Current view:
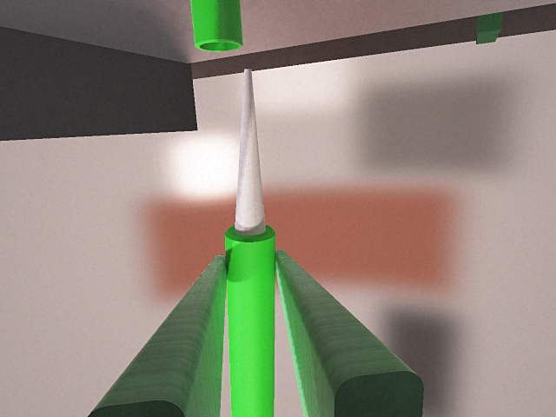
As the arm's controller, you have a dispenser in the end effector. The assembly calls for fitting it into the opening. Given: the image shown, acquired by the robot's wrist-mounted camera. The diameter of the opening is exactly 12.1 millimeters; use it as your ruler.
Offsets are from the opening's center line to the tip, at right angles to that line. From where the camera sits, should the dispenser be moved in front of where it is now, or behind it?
behind
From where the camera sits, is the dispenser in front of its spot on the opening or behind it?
in front
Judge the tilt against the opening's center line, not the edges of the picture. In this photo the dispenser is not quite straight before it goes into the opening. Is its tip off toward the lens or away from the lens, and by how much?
Toward the lens, 3.5°
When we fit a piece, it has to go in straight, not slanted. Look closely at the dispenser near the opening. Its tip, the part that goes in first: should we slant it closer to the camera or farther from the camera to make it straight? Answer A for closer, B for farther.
B
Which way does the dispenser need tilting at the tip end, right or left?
Left
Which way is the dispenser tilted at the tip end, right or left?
Right
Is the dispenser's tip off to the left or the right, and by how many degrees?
The right, 3.0°
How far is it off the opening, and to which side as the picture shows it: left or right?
8 mm to the right
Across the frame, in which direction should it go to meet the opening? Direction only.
left
